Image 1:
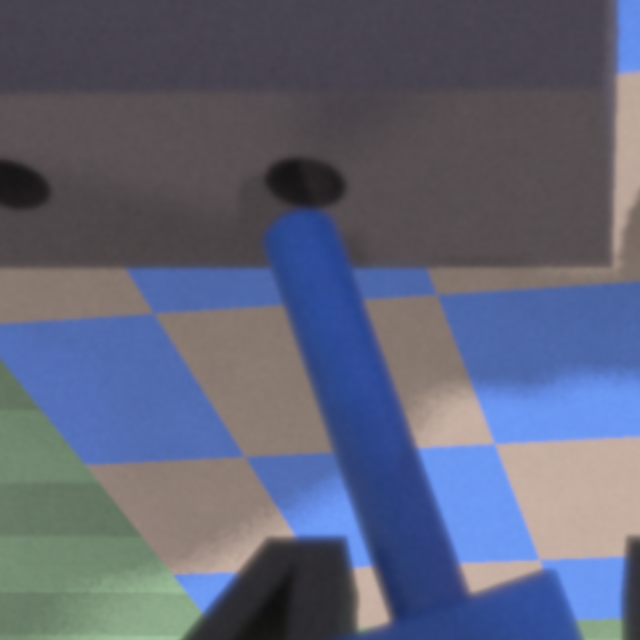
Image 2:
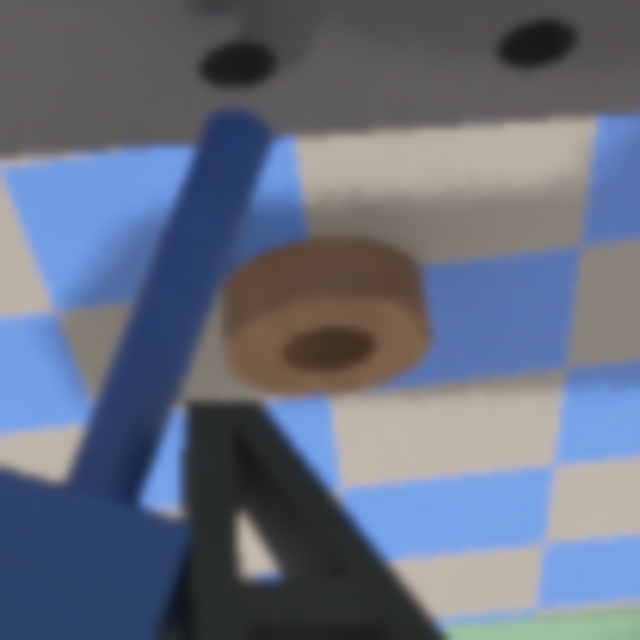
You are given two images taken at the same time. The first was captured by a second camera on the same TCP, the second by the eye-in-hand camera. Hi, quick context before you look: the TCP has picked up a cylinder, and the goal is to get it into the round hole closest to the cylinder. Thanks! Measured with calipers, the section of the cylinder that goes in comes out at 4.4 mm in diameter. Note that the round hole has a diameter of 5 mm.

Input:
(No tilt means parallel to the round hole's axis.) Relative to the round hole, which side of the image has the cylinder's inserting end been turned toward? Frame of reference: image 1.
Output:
Left
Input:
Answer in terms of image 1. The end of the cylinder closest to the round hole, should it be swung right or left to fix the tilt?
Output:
It should be swung right.
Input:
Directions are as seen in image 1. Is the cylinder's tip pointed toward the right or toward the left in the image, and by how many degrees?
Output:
Toward the left, 21°
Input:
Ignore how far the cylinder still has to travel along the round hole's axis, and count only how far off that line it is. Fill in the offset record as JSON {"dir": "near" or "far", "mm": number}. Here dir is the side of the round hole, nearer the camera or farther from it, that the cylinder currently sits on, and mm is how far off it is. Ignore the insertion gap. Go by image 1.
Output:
{"dir": "near", "mm": 0.7}
